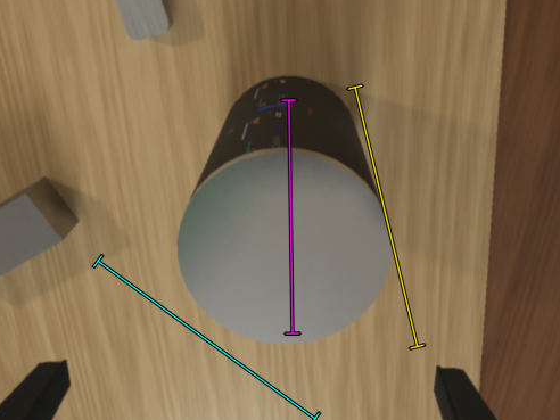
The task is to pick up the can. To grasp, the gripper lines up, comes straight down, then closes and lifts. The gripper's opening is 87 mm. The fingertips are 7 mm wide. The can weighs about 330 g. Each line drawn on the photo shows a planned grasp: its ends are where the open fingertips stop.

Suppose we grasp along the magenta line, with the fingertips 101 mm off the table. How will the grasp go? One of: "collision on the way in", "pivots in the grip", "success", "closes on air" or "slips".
success
